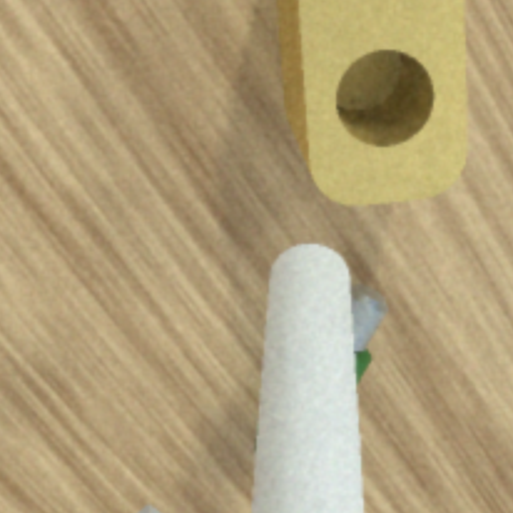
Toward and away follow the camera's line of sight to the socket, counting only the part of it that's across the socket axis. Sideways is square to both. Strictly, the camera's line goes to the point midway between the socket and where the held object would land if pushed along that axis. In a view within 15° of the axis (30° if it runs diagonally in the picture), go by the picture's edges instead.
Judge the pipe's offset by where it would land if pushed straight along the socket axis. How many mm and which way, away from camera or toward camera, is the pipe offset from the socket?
22.7 mm away from the camera.
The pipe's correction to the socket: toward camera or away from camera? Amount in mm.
Toward camera, 22.7 mm.
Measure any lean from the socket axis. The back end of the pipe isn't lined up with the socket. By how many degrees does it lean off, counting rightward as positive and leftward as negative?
-9°
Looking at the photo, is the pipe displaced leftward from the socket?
Yes
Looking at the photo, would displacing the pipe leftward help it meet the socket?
No
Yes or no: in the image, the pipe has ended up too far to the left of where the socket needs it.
Yes
